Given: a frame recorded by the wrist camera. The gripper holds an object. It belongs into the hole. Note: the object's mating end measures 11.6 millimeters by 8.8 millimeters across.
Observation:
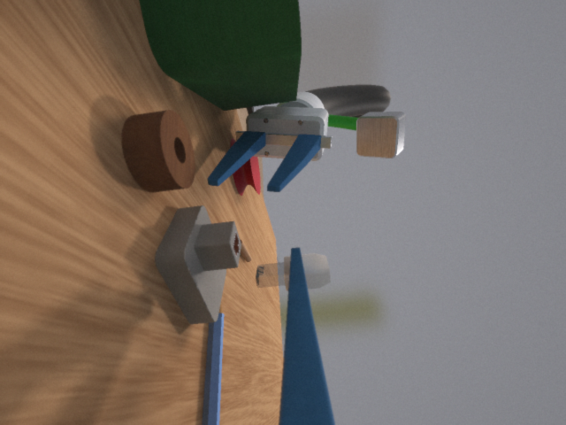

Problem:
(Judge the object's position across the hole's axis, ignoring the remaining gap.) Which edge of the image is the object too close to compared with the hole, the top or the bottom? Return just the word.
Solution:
bottom

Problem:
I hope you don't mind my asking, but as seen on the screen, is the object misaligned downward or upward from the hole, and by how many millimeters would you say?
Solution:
Downward, 18 mm

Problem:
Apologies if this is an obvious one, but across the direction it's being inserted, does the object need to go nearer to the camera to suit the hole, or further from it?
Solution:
nearer
